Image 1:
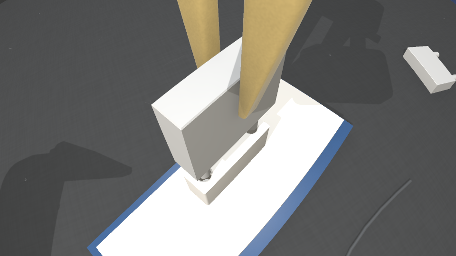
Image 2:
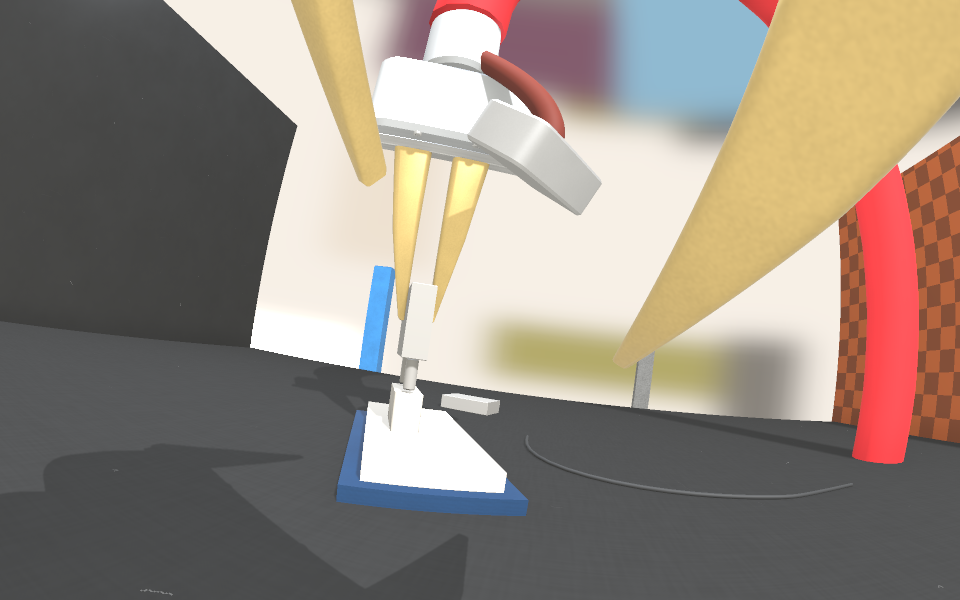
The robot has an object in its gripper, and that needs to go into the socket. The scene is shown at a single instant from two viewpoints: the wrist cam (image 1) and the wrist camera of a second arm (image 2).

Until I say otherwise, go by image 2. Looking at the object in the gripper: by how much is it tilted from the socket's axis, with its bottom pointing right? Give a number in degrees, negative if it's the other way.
0
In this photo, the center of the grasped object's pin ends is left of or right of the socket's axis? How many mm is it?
0 mm
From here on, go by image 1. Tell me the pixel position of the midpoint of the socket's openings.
(228, 149)
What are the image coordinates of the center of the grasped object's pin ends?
(228, 148)
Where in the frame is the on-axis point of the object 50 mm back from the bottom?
(227, 73)
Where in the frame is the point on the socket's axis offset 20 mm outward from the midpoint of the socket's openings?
(228, 127)
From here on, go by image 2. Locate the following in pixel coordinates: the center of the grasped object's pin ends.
(406, 386)
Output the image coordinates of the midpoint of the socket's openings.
(406, 388)
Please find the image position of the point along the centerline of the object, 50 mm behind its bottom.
(419, 294)
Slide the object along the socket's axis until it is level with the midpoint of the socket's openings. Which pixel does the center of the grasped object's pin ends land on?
(406, 388)
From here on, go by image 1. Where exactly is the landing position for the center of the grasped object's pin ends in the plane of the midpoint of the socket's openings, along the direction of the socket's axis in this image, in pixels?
(228, 149)
